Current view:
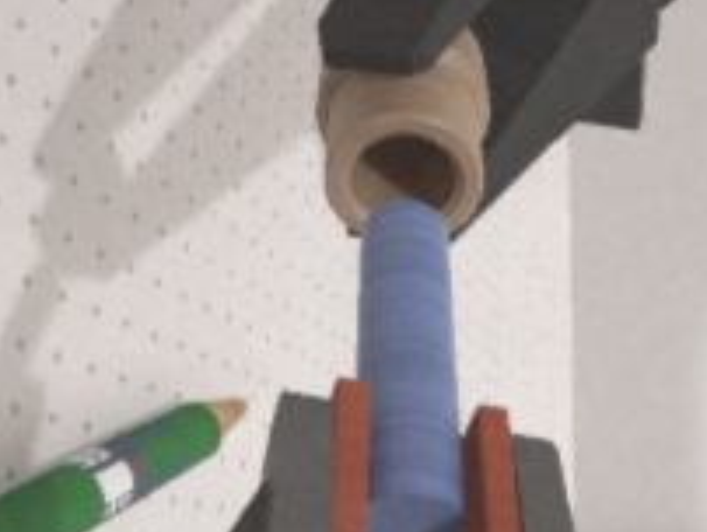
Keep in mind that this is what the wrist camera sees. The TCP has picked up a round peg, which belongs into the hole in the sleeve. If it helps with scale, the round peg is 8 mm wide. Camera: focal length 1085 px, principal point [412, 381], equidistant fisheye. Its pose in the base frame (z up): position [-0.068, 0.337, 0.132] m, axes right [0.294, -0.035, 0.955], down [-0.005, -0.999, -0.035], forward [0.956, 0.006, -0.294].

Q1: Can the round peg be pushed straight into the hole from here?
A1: Yes. It's lined up and straight, so guide it straight in.

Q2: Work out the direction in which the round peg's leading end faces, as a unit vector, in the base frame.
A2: [0.68, 0.71, -0.20]

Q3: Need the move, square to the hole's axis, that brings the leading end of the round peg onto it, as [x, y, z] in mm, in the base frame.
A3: [0.0, 0.0, 0.0]

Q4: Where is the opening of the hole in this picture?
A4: [403, 184]

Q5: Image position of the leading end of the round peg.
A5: [404, 236]

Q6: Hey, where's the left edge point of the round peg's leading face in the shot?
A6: [360, 237]

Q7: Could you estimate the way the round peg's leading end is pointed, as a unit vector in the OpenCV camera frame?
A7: [-0.01, -0.70, 0.71]

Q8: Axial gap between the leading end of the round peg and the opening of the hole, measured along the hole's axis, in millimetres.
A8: 8.5 mm

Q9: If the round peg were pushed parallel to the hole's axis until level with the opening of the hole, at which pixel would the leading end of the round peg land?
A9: [403, 184]

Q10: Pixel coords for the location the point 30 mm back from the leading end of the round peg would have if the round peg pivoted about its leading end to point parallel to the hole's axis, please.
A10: [407, 494]
